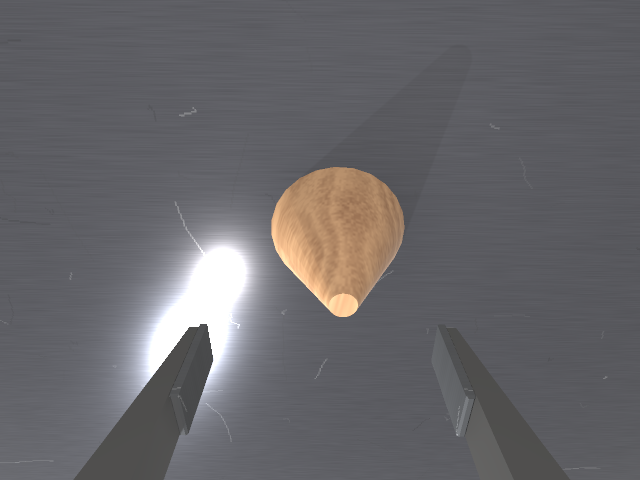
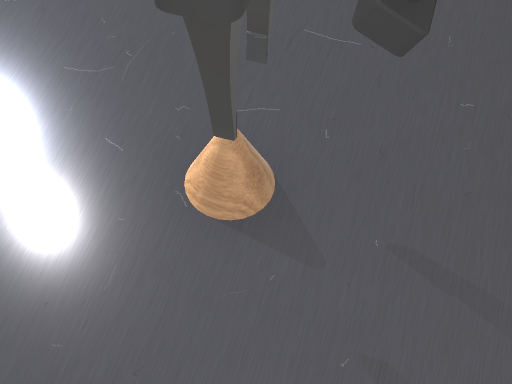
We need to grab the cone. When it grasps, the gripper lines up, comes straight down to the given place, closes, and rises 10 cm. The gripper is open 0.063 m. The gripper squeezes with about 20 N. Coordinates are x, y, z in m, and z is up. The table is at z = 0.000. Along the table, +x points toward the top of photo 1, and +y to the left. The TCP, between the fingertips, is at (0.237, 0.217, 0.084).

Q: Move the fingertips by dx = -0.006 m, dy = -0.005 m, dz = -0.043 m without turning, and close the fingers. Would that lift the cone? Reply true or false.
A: true

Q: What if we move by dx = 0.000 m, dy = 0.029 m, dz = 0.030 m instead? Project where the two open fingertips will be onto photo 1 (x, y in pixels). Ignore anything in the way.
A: (39, 440) and (334, 441)

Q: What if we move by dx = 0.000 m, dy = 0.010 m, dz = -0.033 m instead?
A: (207, 277) and (382, 277)

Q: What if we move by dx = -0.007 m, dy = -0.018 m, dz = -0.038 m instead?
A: (287, 286) and (453, 286)

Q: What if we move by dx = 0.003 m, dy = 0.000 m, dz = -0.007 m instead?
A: (216, 317) and (428, 317)

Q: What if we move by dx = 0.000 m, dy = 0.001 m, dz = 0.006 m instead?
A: (201, 355) and (435, 356)

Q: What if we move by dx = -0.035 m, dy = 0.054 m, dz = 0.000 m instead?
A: (60, 422) and (253, 423)

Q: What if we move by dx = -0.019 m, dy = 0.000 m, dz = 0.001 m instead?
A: (218, 391) and (425, 392)

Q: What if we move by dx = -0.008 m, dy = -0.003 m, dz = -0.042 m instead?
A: (248, 283) and (410, 283)
